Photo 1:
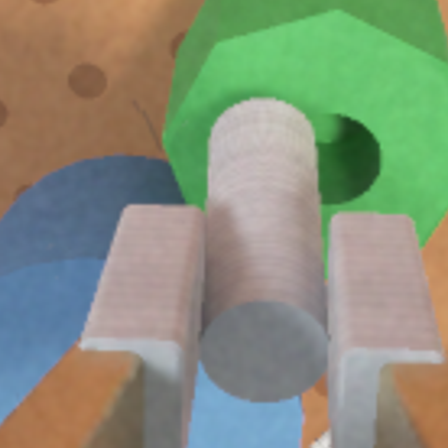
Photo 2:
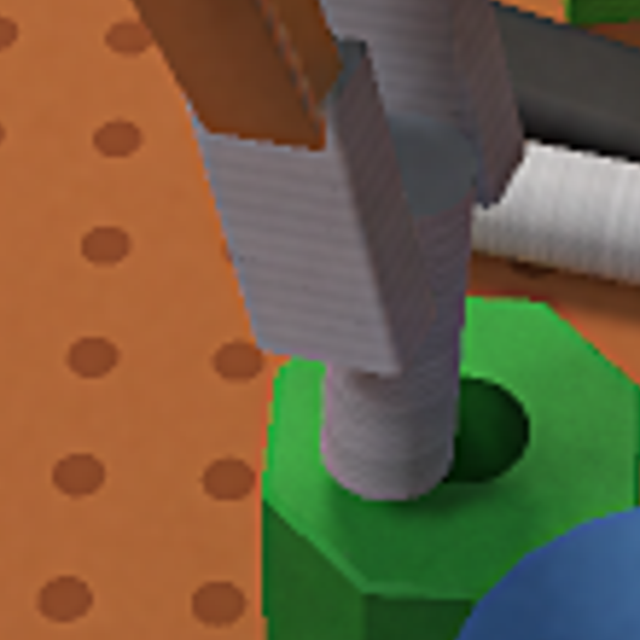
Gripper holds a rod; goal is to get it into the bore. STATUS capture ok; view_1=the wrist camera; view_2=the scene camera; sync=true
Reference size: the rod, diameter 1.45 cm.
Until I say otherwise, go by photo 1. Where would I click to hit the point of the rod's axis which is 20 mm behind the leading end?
(263, 226)
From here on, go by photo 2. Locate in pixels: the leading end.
(387, 447)
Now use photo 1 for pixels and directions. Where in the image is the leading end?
(262, 144)
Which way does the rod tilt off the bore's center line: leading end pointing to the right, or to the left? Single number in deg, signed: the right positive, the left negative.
-1.8
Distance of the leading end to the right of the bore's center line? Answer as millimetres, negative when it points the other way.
-9.3
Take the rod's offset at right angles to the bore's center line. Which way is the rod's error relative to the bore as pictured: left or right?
Left
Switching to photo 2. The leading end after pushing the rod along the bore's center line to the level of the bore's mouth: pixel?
(386, 477)
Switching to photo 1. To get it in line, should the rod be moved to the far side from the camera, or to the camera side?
To the far side from the camera, 5.4 mm.
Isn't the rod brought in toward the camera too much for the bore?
Yes
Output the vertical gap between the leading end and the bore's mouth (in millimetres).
5.2
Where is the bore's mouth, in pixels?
(329, 160)
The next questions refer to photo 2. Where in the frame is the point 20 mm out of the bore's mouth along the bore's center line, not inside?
(466, 312)
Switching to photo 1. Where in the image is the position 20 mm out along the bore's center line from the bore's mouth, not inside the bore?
(331, 236)
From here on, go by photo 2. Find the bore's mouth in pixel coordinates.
(463, 429)
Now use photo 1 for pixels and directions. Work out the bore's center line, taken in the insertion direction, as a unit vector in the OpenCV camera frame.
[0.03, -0.49, 0.87]
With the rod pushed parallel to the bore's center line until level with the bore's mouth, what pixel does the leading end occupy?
(263, 126)
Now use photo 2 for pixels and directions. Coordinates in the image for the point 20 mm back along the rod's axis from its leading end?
(395, 326)
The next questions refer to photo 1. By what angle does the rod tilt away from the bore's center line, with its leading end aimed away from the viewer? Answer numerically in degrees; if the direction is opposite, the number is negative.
-1.7
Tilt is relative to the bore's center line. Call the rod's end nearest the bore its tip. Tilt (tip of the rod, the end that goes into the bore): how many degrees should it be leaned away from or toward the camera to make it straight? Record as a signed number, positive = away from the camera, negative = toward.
1.7°
